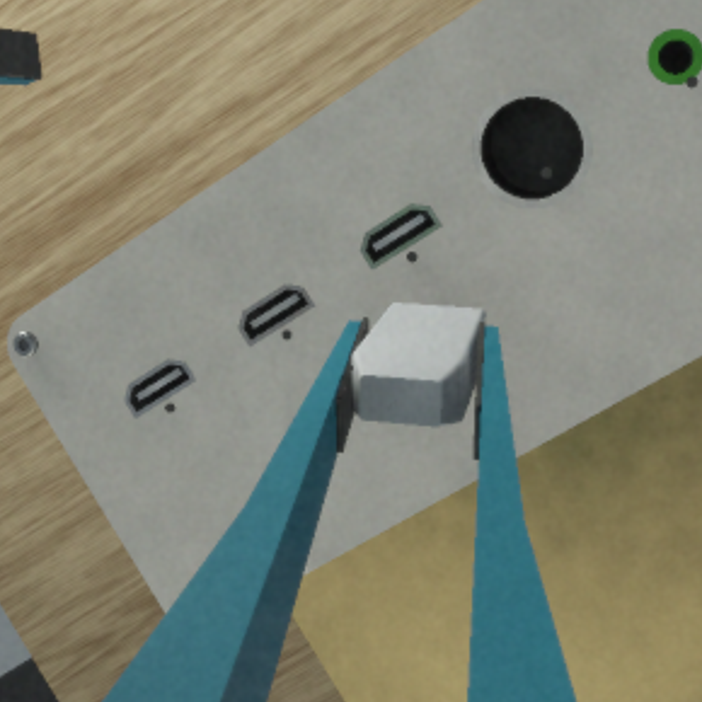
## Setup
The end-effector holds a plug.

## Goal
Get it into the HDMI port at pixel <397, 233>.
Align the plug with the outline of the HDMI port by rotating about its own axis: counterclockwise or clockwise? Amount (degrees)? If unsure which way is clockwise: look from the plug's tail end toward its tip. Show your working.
Across its tip, its midline runs from (406, 315) to (483, 320)
Matched to the HDMI port, that would run from (413, 337) to (477, 298)
So it's rolled about 35° clockwise
Answer: Counterclockwise, 35 degrees
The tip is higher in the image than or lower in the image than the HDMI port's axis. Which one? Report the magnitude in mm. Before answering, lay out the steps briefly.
Tip at (445, 317), HDMI port at (397, 233)
Gap along the axis ≈ 6.1 mm
Pushed straight in, it lands at (451, 310)
Its miss has a component of 75.3 px down in the image
Scale that way ≈ 5.3 px/mm
Offset = 75.3 / 5.3 = 14.2 mm
Answer: Lower, 14.2 mm
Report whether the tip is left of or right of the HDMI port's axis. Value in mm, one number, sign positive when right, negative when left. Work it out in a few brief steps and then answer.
Tip at (445, 317), HDMI port at (397, 233)
Gap along the axis ≈ 6.1 mm
Pushed straight in, it lands at (451, 310)
Its miss has a component of 53.6 px right
Scale that way ≈ 5.26 px/mm
Offset = 53.6 / 5.26 = 10.2 mm
Answer: 10.2
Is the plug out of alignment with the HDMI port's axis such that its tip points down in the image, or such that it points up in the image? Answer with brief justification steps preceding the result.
Tip at (445, 317)
30 mm back along its center line: (416, 370)
If it were straight, that would be at (409, 361)
The difference has a component of 8.4 px down in the image
At about 6.49 px/mm, that's 8.4 / 6.49 = 1.3 mm
Its tail end leans asin(1.3 / 30) = 2° that way, so its tip points up in the image
Answer: Up
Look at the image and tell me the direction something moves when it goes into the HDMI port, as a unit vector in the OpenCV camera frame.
[0.21, -0.09, 0.97]
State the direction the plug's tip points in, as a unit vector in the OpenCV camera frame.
[0.17, -0.14, 0.98]
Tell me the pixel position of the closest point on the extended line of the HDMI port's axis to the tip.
(389, 237)
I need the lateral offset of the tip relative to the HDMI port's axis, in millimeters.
17.5 mm
